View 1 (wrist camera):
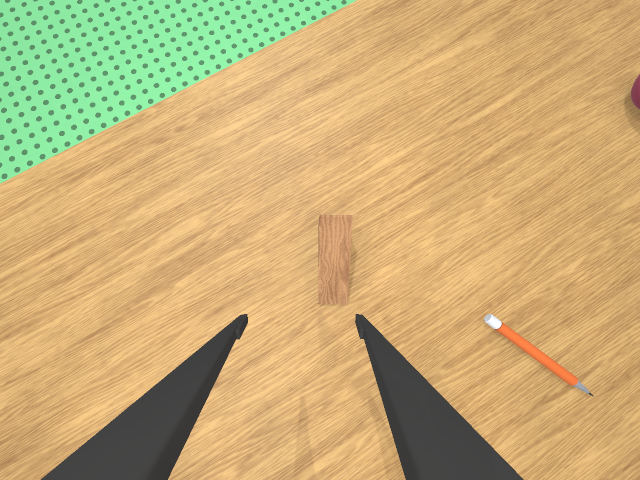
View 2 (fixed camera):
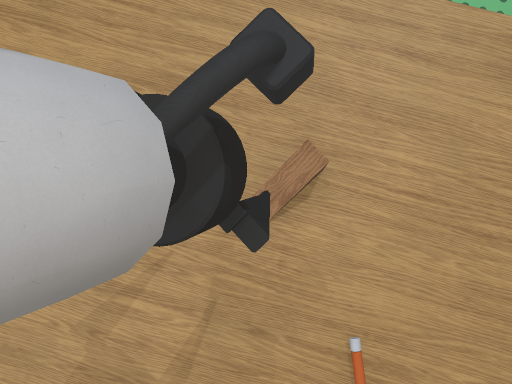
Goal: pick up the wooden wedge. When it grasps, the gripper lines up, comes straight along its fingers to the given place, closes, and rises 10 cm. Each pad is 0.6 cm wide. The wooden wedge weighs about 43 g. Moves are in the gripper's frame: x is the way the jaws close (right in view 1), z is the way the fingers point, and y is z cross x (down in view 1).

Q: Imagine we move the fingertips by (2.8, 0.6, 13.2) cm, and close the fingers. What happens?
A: It's held firmly, and lifts cleanly.
